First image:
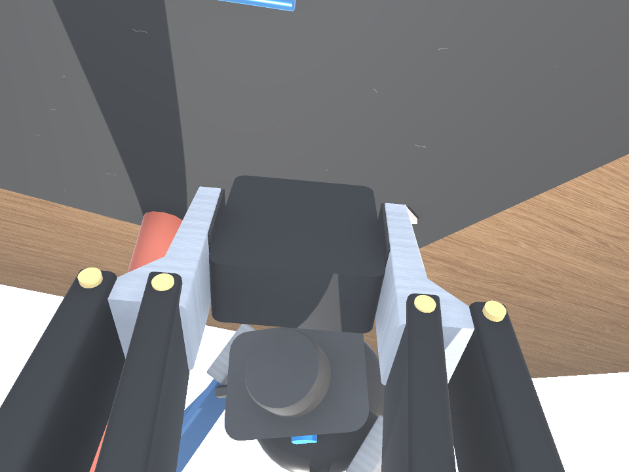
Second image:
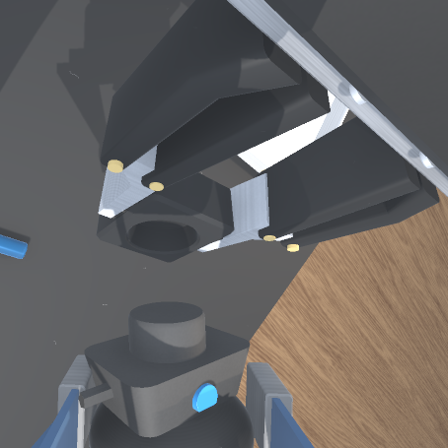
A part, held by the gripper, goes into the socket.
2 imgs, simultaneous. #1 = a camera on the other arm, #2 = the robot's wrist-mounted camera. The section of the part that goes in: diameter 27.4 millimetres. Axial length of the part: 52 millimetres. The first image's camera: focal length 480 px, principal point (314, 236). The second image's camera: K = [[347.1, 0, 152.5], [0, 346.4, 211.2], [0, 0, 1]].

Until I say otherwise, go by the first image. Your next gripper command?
Tilt the part's tail end 21.6° left and 24.2° to the near side, pivoting on its leading end. Move the part 4 mm right and 8 mm to the far side. Then guide it straight in.
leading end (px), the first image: (281, 367)
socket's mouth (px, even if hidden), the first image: (300, 273)
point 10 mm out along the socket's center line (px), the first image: (298, 297)
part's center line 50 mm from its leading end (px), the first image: (324, 401)
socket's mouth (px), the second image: (162, 238)
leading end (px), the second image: (166, 311)
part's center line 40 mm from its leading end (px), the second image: (170, 422)
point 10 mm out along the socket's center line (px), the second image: (161, 260)
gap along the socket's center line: 34 mm
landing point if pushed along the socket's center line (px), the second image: (167, 229)
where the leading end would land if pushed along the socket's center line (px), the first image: (286, 290)
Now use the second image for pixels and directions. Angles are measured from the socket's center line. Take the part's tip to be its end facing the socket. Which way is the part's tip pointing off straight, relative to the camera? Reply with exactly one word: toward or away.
toward
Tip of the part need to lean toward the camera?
No
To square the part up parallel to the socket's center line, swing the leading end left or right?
right
